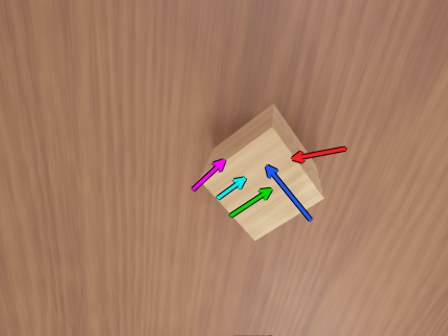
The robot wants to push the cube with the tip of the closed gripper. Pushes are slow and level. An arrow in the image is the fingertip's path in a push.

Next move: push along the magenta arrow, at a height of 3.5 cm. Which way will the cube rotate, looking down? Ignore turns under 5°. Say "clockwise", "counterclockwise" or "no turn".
clockwise
